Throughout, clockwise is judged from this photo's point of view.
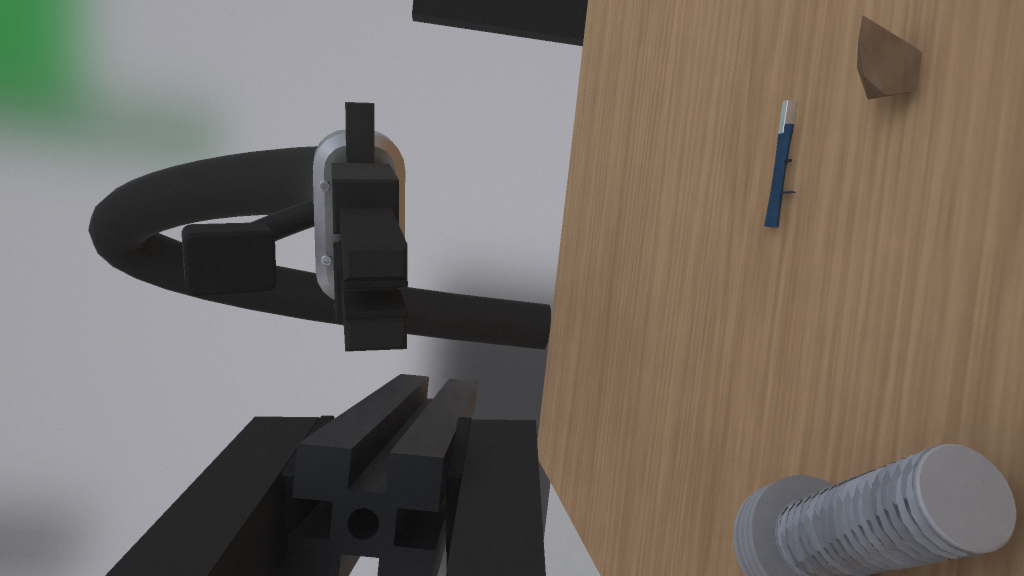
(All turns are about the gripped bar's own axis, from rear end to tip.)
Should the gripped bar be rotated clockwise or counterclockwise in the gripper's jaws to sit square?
counterclockwise
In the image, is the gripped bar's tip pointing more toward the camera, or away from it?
away
